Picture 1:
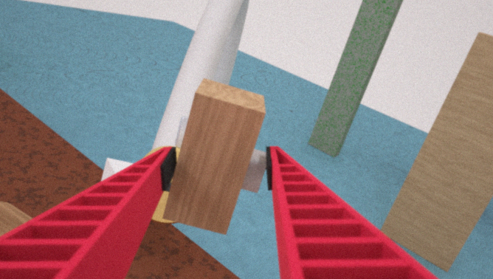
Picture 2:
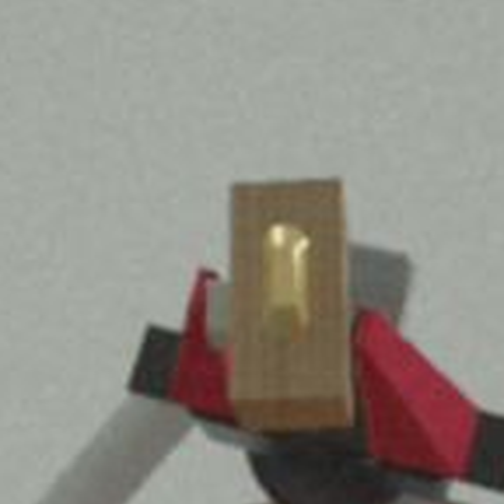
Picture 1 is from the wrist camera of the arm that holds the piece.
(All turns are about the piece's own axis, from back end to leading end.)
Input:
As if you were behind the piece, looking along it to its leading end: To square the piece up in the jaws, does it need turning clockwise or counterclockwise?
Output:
counterclockwise
